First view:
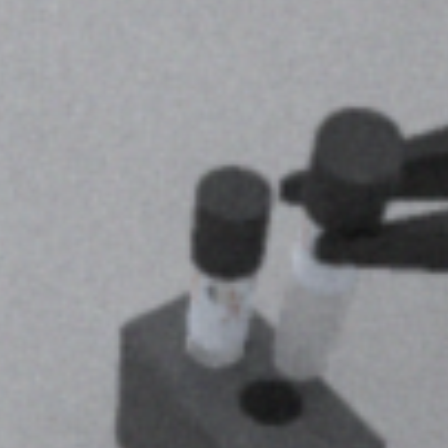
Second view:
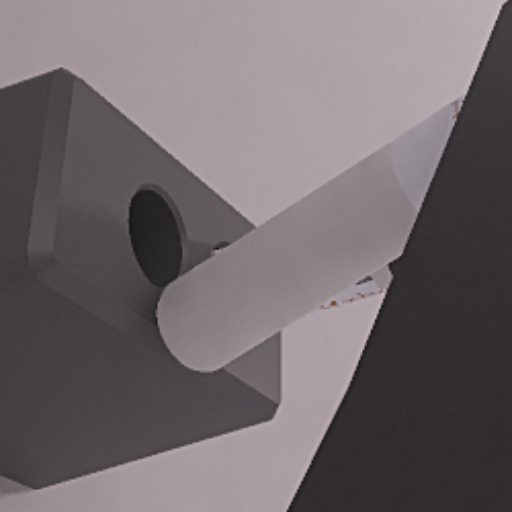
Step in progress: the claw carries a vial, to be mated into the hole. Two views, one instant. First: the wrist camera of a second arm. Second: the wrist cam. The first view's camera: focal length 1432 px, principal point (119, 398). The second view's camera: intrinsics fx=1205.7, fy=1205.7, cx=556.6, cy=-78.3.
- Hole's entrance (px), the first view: (271, 399)
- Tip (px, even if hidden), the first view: (300, 355)
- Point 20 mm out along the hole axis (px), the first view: (284, 324)
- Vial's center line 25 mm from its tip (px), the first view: (319, 288)
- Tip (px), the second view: (188, 329)
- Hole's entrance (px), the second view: (159, 236)
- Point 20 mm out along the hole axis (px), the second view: (316, 185)
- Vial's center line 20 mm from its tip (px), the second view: (328, 241)
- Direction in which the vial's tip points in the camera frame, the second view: [-0.82, 0.54, 0.17]
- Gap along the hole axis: 1.6 mm
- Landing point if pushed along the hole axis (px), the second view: (176, 333)
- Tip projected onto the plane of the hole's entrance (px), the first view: (299, 361)
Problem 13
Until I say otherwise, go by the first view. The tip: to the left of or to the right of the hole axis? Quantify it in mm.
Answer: Right, 3.8 mm
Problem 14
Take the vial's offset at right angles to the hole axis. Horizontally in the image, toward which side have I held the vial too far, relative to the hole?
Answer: The right.
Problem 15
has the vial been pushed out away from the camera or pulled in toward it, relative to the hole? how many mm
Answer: pushed out away from the camera, 10.4 mm
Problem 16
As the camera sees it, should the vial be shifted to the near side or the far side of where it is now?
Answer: the near side
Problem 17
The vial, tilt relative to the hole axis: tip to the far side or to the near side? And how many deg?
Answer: Far side, 14°
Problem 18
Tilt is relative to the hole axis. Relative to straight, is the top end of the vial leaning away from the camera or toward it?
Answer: It leans 14 degrees toward the camera.
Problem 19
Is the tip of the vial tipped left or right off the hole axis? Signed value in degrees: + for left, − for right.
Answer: 2
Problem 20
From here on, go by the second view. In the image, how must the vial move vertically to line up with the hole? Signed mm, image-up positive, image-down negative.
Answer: +11.0 mm
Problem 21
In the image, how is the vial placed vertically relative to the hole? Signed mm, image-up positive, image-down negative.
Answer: -11.0 mm
